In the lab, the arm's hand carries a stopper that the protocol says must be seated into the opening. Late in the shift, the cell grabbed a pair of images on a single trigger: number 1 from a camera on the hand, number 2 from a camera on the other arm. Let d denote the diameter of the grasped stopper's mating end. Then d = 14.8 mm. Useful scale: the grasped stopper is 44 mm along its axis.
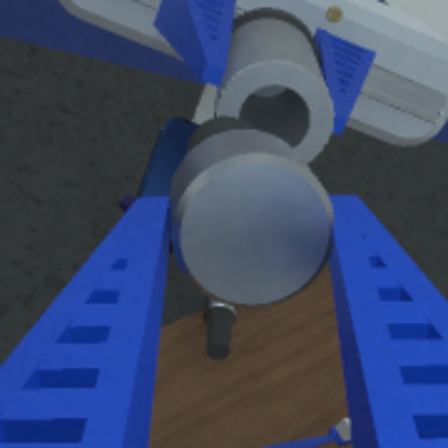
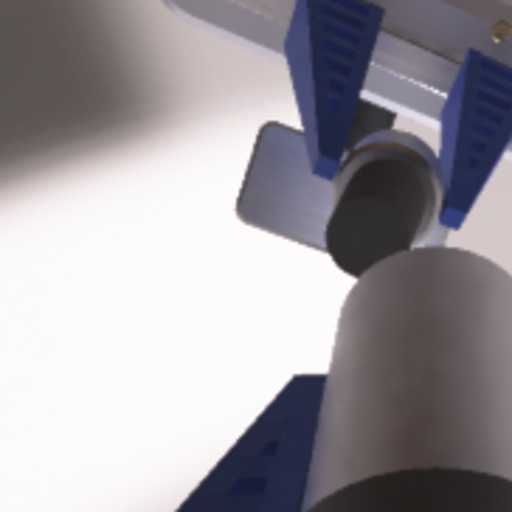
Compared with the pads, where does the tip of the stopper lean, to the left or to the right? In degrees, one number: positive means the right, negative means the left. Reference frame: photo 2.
-7
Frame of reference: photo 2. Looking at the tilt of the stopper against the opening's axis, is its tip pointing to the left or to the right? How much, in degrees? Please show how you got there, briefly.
Tip at (367, 240)
30 mm back along its center line: (386, 197)
If it were straight, that would be at (377, 172)
The difference has a component of 10.5 px to the right
At about 5.35 px/mm, that's 10.5 / 5.35 = 2.0 mm
Its back end leans asin(2.0 / 30) = 4° that way, so its tip points to the left
Final answer: 4° left
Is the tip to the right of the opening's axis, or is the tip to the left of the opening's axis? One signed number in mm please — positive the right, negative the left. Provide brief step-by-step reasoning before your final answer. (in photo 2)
Tip at (367, 240), opening at (436, 336)
Gap along the axis ≈ 27.6 mm
Pushed straight in, it lands at (353, 329)
Its miss has a component of 83.0 px to the left
Scale that way ≈ 7.65 px/mm
Offset = 83.0 / 7.65 = 10.8 mm
Final answer: -10.8
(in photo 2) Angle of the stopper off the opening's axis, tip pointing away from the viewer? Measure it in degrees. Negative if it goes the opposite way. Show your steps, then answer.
Tip at (367, 240)
30 mm back along its center line: (386, 197)
If it were straight, that would be at (377, 172)
The difference has a component of 23.6 px away from the viewer
At about 5.15 px/mm, that's 23.6 / 5.15 = 4.6 mm
Its back end leans asin(4.6 / 30) = 9° that way, so its tip points toward the viewer
Final answer: -9
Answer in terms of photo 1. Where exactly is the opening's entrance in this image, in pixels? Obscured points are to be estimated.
(274, 120)
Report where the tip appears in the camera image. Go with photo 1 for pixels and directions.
(223, 152)
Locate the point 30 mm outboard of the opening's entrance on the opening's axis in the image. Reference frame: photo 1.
(281, 173)
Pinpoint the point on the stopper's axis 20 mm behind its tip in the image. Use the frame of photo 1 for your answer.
(235, 182)
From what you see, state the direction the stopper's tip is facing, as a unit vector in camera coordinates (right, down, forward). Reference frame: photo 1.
[-0.12, -0.33, 0.94]
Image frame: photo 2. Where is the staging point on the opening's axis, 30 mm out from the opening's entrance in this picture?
(436, 239)
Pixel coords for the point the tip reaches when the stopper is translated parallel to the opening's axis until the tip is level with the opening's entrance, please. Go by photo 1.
(226, 106)
